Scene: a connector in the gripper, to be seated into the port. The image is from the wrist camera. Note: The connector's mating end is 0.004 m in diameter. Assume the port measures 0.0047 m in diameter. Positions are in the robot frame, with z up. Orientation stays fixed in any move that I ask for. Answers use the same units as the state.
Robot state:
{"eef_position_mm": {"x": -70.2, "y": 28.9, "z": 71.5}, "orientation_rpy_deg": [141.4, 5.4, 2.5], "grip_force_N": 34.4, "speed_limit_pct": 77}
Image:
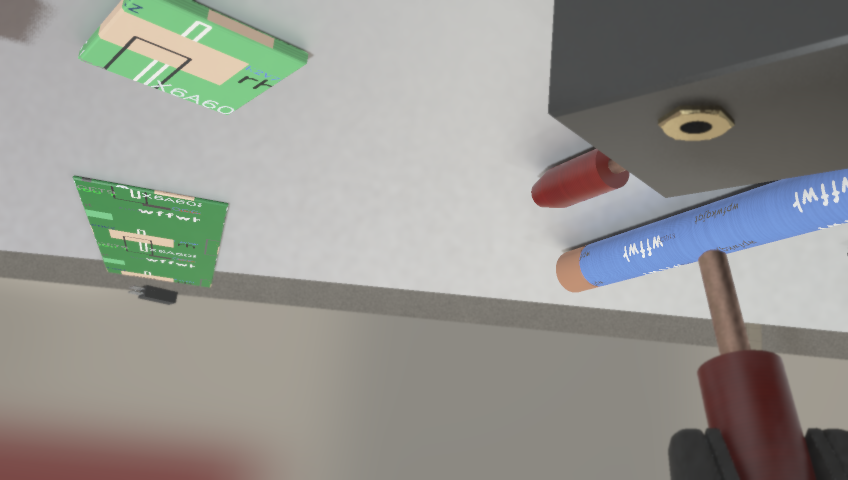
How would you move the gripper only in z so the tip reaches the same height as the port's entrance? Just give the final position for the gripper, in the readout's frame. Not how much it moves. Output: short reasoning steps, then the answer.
Now at {"x": -70.2, "y": 28.9, "z": 71.5}
Move by {"x": 0.0, "y": 0.0, "z": -19.6}
x: -70.2 + 0.0 = -70.2
y: 28.9 + 0.0 = 28.9
z: 71.5 - 19.6 = 51.9
Final answer: {"x": -70.2, "y": 28.9, "z": 51.9}
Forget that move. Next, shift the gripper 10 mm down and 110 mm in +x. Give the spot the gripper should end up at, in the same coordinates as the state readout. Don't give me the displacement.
{"x": 39.8, "y": 28.9, "z": 61.5}
